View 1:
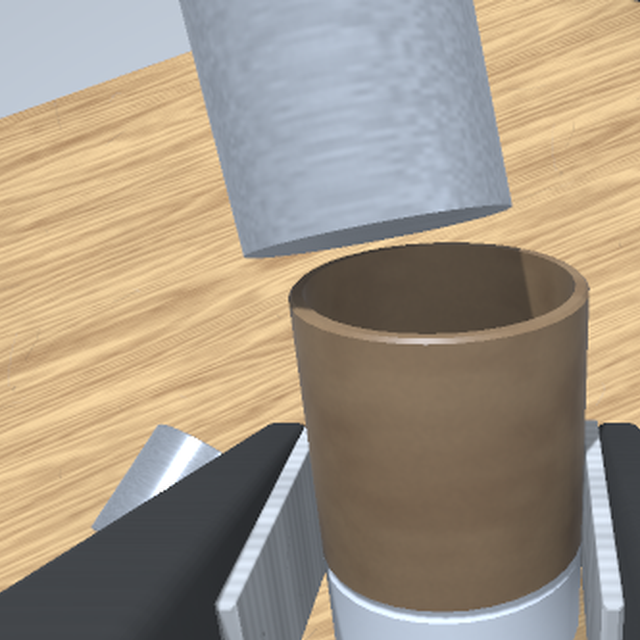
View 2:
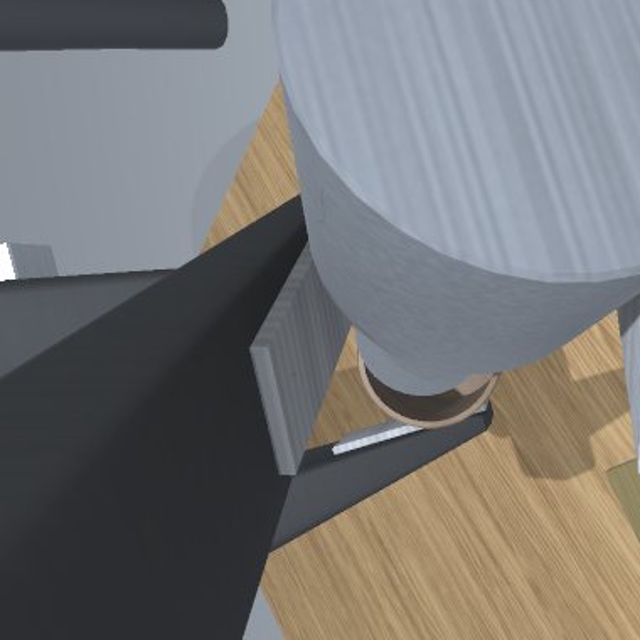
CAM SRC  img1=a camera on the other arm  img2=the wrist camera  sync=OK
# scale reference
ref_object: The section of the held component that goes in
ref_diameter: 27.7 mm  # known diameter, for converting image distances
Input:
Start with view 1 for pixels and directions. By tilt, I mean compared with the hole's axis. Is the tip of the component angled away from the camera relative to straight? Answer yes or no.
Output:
no
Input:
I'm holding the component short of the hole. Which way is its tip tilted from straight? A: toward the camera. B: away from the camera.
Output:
A
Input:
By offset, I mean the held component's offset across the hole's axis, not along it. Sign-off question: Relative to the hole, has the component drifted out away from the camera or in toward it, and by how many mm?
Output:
Out away from the camera, 2.1 mm
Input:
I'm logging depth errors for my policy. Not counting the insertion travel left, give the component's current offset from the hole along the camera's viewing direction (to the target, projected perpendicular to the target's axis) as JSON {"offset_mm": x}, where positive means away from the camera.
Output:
{"offset_mm": 2.1}
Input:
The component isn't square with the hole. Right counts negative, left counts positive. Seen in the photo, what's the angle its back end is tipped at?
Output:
8°
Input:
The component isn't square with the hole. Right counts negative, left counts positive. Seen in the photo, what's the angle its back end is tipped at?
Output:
8°
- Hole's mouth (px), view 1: [440, 283]
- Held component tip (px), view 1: [380, 232]
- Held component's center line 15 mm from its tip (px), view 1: [346, 79]
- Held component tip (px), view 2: [423, 327]
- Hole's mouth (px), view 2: [429, 355]
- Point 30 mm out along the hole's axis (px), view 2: [402, 374]
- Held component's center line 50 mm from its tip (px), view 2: [451, 263]
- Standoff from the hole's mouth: 5.0 mm
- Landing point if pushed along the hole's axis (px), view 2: [427, 325]
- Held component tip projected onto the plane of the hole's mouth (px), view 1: [384, 279]
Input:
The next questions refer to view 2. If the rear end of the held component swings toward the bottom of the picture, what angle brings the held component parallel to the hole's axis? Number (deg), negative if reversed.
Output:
15
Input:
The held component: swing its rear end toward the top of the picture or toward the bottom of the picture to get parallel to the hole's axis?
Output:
Down
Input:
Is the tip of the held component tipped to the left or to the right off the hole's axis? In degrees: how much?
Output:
Left, 13°
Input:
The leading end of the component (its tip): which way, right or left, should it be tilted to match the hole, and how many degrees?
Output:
Right, 13°
